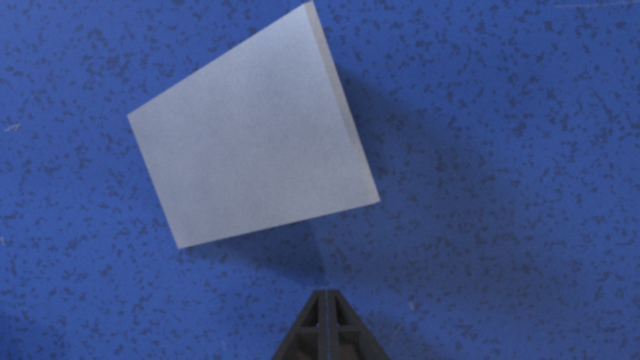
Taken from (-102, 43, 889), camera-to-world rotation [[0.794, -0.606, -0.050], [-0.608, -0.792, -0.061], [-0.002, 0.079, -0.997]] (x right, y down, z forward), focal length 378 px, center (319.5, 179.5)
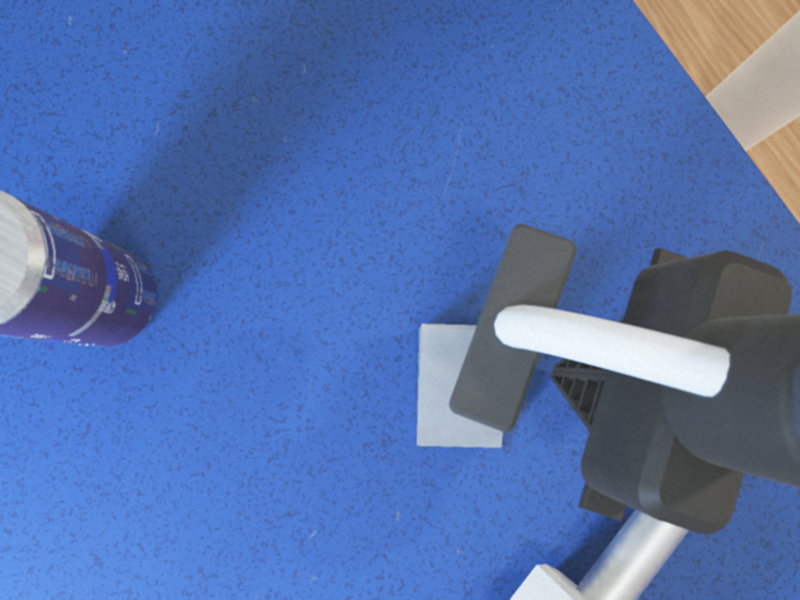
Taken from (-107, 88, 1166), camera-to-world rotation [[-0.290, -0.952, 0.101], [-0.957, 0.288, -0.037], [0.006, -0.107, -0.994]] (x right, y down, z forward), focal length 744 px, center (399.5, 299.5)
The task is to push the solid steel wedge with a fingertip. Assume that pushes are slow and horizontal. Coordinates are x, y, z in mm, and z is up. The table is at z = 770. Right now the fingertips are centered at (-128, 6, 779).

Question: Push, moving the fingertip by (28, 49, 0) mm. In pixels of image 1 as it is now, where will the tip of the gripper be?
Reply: (301, 112)

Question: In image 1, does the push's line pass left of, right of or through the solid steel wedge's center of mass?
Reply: Right of it

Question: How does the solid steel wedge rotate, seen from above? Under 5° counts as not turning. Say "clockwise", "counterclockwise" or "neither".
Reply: counterclockwise

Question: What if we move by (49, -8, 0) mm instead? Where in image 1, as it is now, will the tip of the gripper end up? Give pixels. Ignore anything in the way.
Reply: (476, 223)
